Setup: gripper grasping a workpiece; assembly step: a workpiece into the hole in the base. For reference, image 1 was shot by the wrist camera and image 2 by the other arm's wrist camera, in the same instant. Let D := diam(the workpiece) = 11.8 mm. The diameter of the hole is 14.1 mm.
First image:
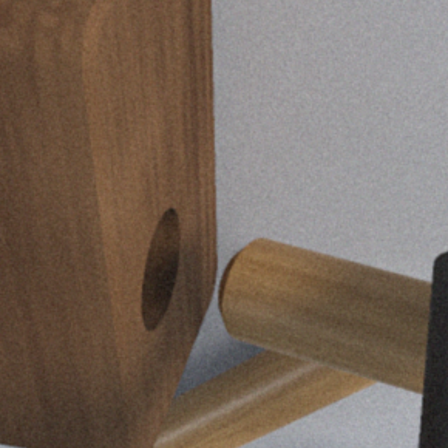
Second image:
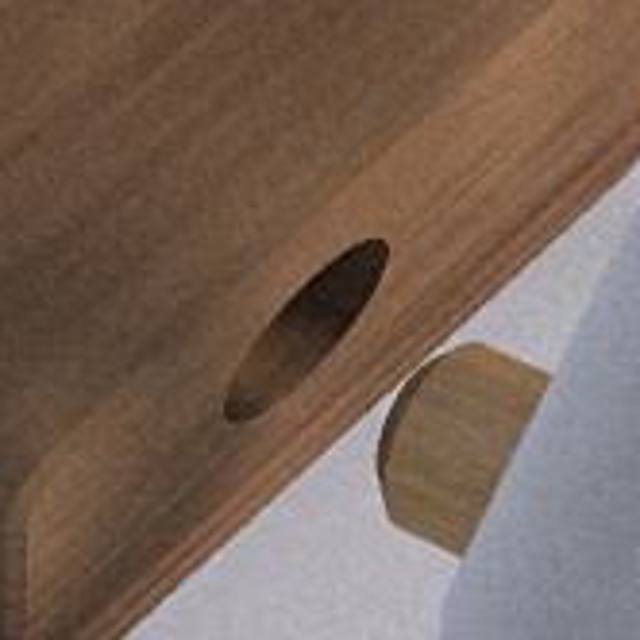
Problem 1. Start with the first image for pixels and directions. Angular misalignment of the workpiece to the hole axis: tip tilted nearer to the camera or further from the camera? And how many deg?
further, 18°

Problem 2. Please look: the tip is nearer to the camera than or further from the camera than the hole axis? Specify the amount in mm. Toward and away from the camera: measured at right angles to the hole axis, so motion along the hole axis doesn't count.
nearer, 0.2 mm

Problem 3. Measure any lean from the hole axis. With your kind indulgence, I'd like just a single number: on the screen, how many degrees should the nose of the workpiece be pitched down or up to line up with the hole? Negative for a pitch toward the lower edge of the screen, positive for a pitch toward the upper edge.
-5°
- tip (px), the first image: [238, 284]
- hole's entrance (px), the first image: [161, 269]
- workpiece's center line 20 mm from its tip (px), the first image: [400, 330]
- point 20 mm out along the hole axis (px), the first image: [338, 301]
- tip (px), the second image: [416, 424]
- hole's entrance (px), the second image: [307, 330]
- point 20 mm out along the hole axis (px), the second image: [563, 555]
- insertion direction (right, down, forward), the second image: [-0.69, -0.60, 0.39]
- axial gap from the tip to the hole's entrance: 8.7 mm
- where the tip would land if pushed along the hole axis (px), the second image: [307, 328]
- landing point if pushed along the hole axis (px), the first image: [161, 271]
